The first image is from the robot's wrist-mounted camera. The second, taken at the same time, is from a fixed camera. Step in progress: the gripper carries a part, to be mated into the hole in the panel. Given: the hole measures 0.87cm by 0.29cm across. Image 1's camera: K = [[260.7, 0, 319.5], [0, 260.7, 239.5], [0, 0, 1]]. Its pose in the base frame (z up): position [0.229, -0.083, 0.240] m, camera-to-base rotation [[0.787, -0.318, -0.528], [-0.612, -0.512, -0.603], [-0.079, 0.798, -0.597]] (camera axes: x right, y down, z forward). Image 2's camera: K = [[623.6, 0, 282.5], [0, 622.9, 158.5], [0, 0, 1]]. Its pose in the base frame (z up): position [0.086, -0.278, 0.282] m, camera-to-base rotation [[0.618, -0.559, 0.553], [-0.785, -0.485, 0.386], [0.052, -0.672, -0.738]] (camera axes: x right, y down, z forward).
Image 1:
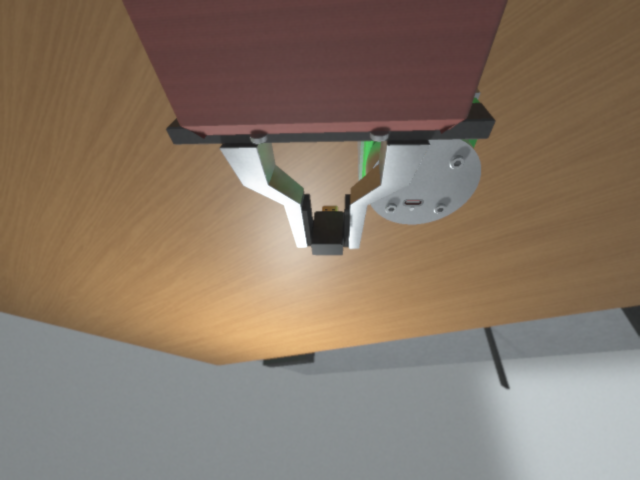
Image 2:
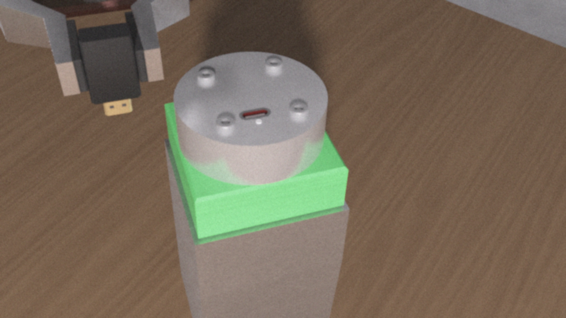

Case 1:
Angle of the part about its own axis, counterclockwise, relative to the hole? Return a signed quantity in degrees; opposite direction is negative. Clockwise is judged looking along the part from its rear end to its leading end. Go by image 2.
0
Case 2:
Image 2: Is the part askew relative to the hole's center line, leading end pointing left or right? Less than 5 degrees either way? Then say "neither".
neither
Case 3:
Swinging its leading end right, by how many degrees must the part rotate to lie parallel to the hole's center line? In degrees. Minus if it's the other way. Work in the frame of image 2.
0
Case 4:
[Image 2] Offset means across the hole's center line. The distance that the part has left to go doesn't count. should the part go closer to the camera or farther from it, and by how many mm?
farther from the camera, 3.0 mm
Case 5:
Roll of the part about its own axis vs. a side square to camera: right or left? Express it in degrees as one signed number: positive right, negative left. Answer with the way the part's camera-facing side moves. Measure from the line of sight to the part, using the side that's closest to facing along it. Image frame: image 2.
1
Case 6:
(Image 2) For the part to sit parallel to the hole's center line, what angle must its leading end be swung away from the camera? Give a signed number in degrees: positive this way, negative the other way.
0
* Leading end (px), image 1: [330, 207]
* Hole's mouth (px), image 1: [413, 202]
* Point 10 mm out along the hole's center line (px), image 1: [416, 215]
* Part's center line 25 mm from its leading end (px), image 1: [327, 244]
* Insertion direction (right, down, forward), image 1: [0.08, -0.75, 0.66]
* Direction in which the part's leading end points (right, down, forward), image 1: [0.08, -0.75, 0.66]
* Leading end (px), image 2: [119, 112]
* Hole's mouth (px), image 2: [255, 113]
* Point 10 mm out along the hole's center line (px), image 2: [254, 89]
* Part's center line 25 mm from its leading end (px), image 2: [106, 42]
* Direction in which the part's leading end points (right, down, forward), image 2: [-0.03, 0.73, 0.68]
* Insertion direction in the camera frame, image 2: [-0.03, 0.73, 0.68]
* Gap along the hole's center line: 7.8 mm
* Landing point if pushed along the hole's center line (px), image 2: [122, 131]
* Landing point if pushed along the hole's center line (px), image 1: [331, 197]
